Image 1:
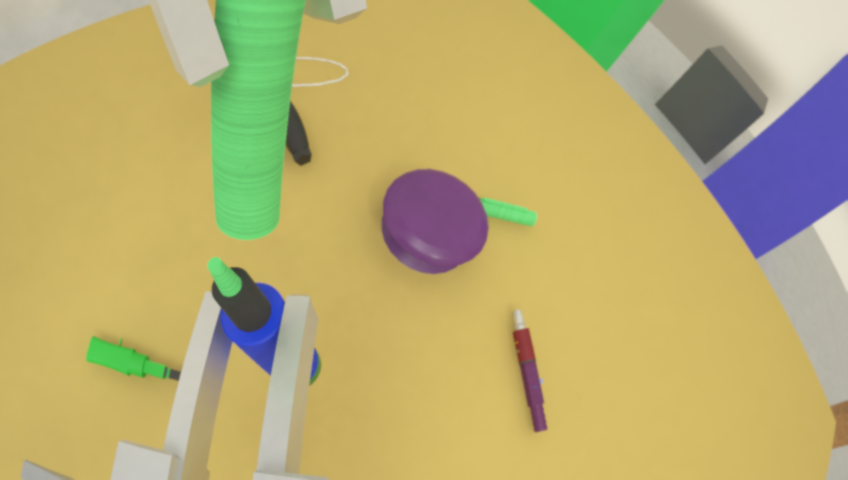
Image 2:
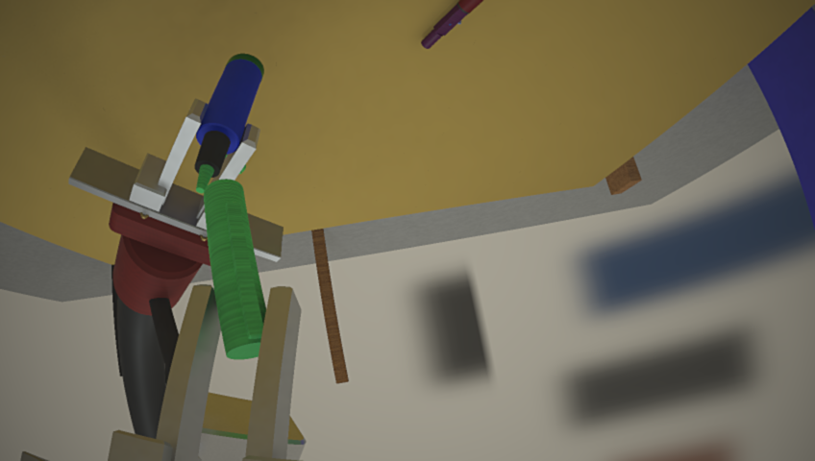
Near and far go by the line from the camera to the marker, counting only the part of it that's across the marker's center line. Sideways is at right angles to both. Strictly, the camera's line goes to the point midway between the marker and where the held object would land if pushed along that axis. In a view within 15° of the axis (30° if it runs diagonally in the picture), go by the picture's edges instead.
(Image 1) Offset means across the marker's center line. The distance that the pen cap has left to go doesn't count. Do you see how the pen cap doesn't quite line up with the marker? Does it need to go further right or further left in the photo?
It needs to go further left.
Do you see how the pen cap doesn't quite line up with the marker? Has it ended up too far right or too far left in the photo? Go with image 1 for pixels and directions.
It's ended up too far right.
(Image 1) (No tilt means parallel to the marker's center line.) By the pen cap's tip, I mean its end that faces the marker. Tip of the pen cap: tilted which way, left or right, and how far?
19° to the left
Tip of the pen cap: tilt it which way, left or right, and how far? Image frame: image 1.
19° to the right
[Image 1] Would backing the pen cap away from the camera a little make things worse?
Yes
